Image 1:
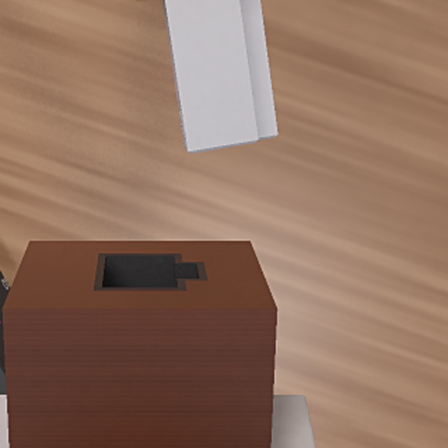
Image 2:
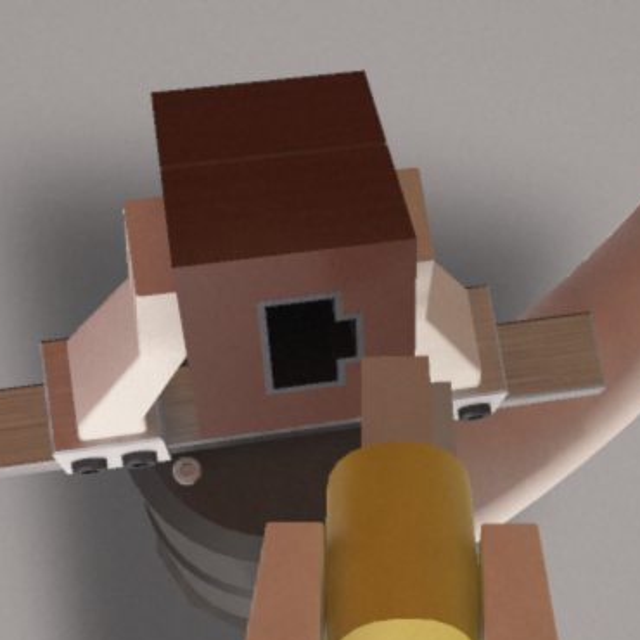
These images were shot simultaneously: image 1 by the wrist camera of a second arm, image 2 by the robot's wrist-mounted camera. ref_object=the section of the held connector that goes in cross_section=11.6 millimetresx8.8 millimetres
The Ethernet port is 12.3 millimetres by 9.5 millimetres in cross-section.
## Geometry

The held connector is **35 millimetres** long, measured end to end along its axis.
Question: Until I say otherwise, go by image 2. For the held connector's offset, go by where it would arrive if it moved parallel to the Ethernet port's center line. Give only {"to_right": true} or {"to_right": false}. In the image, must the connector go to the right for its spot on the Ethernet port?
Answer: {"to_right": false}
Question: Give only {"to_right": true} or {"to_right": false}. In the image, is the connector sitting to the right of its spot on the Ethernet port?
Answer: {"to_right": true}
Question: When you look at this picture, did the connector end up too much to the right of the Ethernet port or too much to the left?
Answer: right
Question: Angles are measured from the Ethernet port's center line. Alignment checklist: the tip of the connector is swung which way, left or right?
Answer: right
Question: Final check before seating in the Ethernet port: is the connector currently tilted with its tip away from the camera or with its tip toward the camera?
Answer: It is tilted with its tip 8° away from the camera.
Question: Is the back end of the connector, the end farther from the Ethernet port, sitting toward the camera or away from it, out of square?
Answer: Toward the camera
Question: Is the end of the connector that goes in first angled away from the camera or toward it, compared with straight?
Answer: away
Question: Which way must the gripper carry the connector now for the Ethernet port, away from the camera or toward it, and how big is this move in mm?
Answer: Away from the camera, 1 mm.
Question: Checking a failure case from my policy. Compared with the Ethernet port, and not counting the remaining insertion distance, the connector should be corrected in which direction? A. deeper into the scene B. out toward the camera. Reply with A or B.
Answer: A
